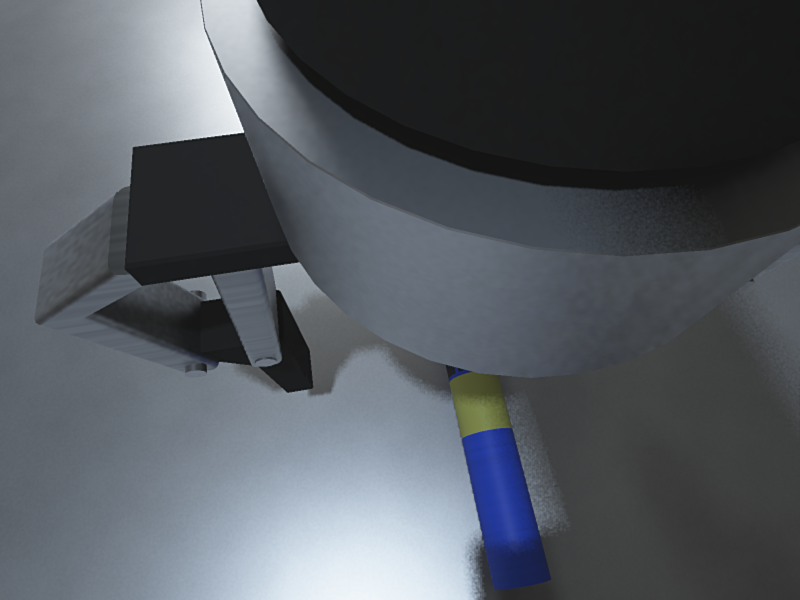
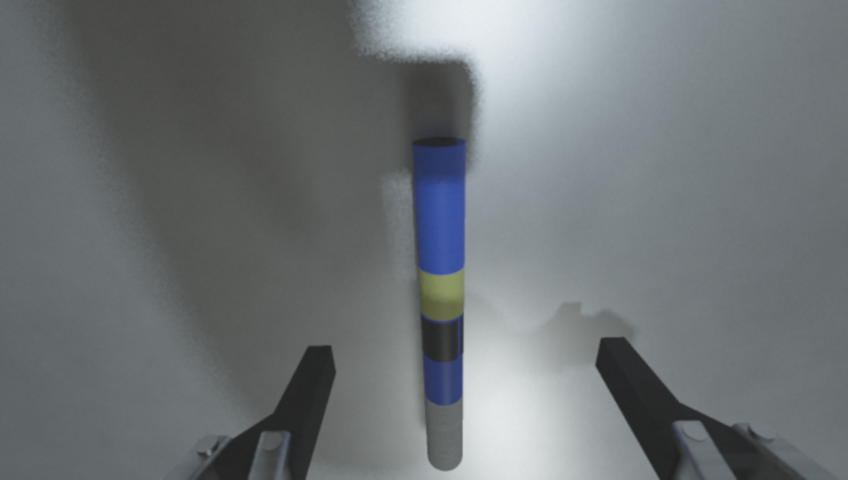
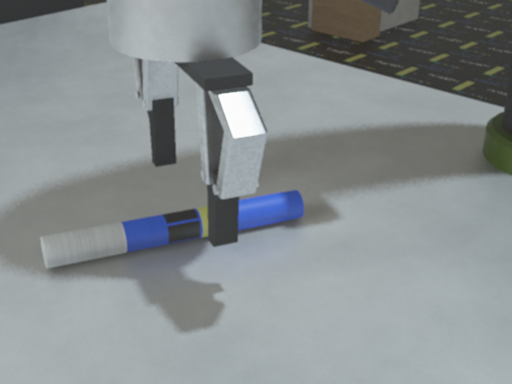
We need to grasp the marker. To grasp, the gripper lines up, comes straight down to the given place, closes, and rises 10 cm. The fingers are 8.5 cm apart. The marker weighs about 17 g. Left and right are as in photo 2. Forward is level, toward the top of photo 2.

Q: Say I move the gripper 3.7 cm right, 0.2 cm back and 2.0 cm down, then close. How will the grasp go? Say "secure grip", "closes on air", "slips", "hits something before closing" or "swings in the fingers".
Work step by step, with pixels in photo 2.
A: Open fingertips: (443, 324) and (672, 317)
Their height above the table: 0.7 cm
Way in: a finger hits the marker at (443, 354).
Answer: hits something before closing

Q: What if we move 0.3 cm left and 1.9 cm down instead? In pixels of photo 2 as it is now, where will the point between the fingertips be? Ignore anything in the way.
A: (452, 319)

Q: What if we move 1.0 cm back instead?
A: (463, 379)

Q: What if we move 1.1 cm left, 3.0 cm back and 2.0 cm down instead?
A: (430, 379)

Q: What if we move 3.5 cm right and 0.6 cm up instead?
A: (581, 369)

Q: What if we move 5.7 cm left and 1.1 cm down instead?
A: (299, 333)
